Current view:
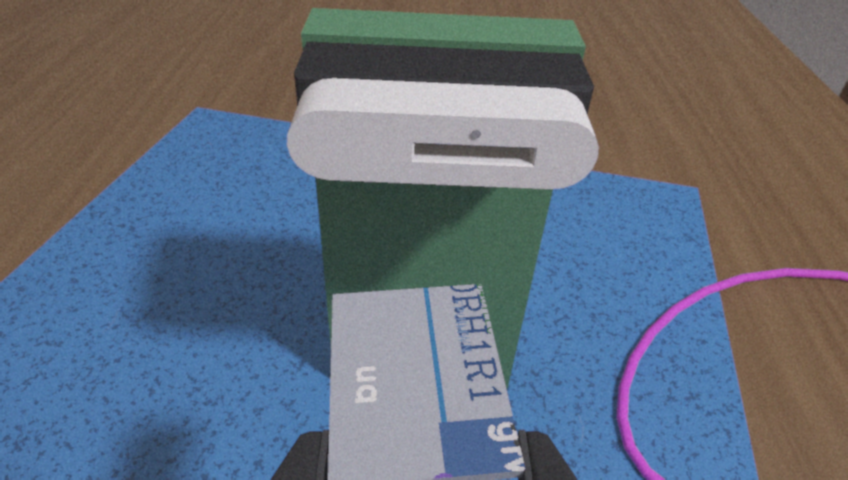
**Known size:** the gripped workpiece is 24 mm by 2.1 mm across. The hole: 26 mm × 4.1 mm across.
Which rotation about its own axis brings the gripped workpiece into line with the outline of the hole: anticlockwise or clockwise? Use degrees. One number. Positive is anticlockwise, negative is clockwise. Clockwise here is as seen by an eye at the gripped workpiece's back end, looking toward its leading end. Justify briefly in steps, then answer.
Across its leading end, its midline runs from (333, 298) to (480, 287)
Matched to the hole, that would run from (333, 295) to (480, 289)
So it's rolled about 2° anticlockwise
Final answer: -2

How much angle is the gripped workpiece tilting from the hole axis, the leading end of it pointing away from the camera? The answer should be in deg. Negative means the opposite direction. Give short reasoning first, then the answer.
If it were straight, the gripped workpiece would be seen about 46° from end-on
It's seen about 47° from end-on
Its back end leans 47 - 46 = 1° further from the camera, so its leading end points nearer to the camera
Final answer: -1

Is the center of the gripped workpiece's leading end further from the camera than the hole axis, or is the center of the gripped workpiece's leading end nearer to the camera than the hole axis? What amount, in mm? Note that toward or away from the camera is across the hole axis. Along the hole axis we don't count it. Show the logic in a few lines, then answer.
Leading end at (407, 292), hole at (474, 154)
Gap along the axis ≈ 41.8 mm
Pushed straight in, it lands at (414, 153)
Its miss has a component of 2.8 px nearer to the camera
Scale that way ≈ 3.93 px/mm
Offset = 2.8 / 3.93 = 0.7 mm
Final answer: 0.7 mm nearer

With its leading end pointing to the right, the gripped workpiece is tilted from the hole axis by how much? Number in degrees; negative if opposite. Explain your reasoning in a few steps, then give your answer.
Leading end at (407, 292)
30 mm back along its center line: (426, 467)
If it were straight, that would be at (399, 467)
The difference has a component of 26.2 px to the right
At about 8.03 px/mm, that's 26.2 / 8.03 = 3.3 mm
Its back end leans asin(3.3 / 30) = 6° that way, so its leading end points to the left
Final answer: -6

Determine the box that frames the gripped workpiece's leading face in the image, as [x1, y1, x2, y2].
[332, 283, 481, 302]

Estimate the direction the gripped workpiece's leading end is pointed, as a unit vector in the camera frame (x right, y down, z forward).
[-0.10, -0.66, 0.75]

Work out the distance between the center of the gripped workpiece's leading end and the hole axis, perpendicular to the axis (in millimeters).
13.0
